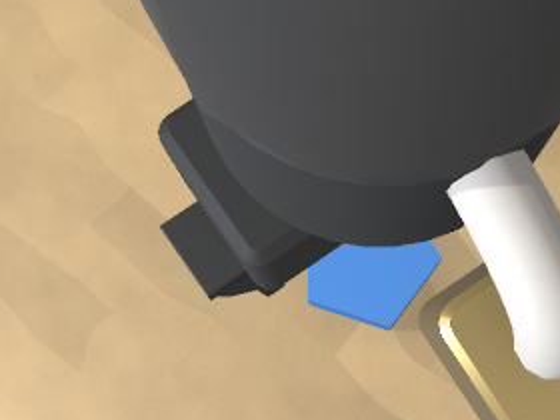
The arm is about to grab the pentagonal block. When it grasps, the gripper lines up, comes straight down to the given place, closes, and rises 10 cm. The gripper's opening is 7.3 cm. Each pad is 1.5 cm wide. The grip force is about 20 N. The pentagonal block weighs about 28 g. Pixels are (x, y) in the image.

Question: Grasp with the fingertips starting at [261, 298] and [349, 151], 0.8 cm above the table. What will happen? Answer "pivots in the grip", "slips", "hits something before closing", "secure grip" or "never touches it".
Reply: slips
